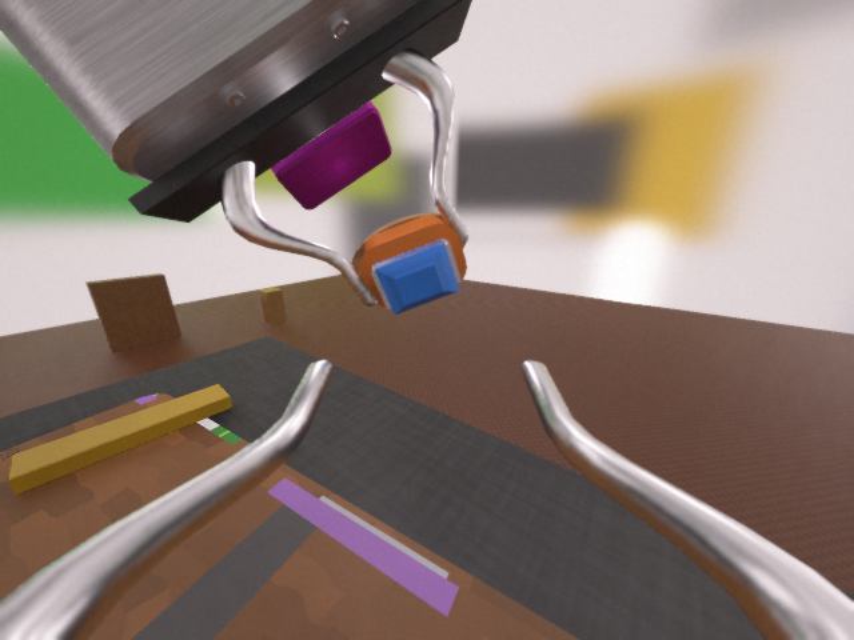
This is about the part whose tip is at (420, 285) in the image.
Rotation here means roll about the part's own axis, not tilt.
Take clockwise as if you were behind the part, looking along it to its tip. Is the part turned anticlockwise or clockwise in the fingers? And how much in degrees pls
11.7 deg anticlockwise
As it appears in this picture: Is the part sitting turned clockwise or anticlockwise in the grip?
clockwise
